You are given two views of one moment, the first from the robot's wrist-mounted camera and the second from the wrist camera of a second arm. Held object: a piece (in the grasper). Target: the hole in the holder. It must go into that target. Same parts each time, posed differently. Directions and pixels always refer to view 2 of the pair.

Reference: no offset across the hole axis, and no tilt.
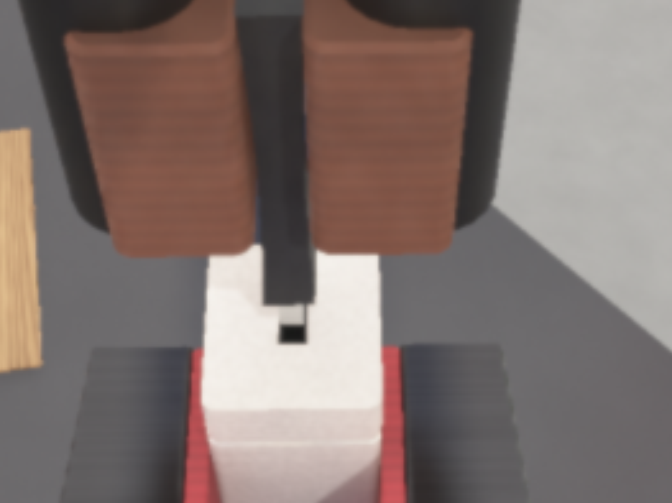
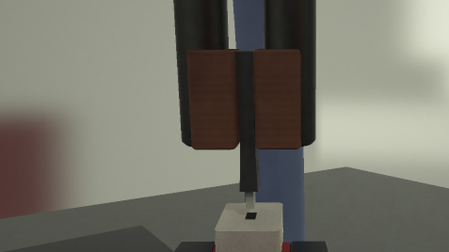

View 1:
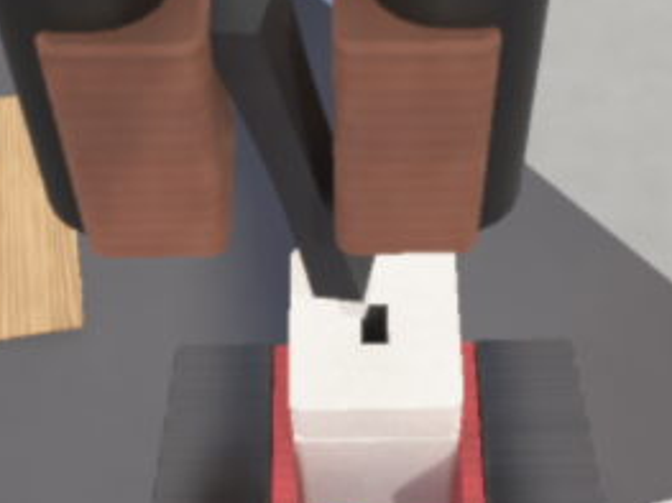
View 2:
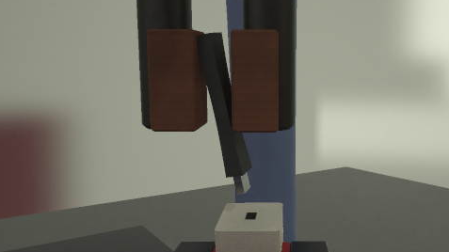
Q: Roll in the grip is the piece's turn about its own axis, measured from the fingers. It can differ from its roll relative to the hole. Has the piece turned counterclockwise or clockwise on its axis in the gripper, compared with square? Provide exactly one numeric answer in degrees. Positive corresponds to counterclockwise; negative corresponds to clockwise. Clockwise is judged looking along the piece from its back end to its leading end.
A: -15
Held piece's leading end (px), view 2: (243, 190)
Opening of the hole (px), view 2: (251, 215)
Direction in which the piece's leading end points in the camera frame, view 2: [0.20, 0.97, 0.17]
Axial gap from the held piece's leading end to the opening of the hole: 7.2 mm
